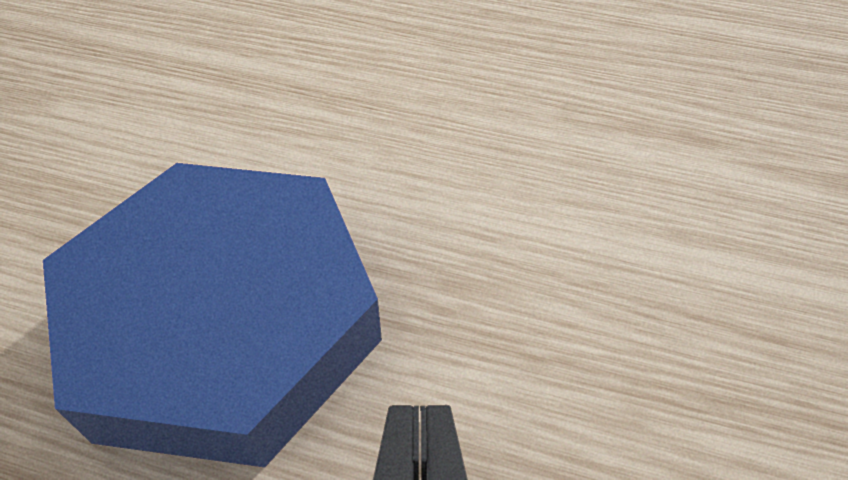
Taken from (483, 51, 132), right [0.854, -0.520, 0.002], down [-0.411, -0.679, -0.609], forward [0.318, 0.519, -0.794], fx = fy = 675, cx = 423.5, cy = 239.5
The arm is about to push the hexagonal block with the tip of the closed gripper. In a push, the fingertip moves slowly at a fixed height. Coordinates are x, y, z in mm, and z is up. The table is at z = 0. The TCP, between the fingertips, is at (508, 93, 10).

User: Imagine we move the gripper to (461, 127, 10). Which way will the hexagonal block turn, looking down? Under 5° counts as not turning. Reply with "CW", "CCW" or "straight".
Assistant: CW

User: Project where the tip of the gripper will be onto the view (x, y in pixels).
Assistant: (113, 406)

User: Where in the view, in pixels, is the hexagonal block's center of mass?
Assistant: (216, 301)

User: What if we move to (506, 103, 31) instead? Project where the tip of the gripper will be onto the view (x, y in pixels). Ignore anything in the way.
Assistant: (379, 339)
